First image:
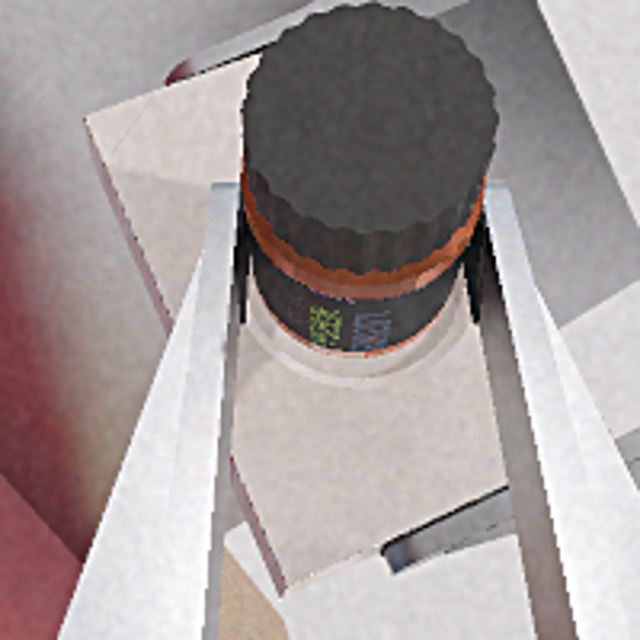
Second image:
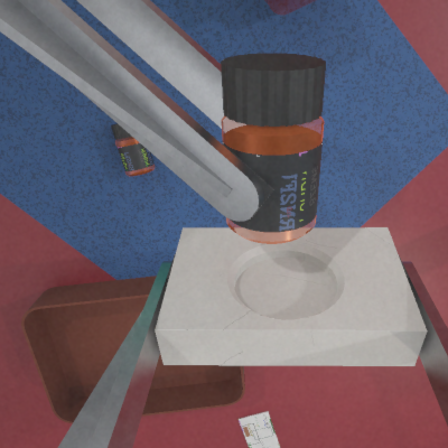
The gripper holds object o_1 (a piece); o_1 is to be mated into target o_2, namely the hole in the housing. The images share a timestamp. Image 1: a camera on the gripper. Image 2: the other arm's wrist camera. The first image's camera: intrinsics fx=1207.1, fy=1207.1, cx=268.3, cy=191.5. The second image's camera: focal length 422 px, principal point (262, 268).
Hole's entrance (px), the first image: (354, 265)
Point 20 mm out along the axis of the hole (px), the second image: (287, 225)
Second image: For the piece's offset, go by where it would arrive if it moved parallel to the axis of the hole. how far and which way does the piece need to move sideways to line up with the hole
5.0 mm right
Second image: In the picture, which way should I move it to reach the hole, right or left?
right
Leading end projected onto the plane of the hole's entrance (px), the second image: (270, 267)
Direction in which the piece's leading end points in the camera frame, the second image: [0.00, 0.82, 0.57]
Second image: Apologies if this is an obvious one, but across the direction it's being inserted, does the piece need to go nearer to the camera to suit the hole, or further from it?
nearer
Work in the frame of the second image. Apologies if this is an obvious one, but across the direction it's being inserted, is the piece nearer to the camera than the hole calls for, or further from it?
further
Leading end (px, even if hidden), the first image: (353, 264)
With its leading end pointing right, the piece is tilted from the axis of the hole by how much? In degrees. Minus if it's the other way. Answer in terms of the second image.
0
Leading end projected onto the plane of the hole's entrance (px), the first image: (339, 305)
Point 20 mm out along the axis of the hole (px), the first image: (372, 211)
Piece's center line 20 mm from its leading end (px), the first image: (359, 207)
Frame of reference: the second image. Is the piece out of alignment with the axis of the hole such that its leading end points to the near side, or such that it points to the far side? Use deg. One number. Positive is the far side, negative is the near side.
-5
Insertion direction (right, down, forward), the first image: [-0.05, 0.41, 0.91]
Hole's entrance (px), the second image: (285, 277)
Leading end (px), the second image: (270, 224)
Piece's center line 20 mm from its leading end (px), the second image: (271, 160)
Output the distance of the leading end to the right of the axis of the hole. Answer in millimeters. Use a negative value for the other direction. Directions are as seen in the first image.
-0.3
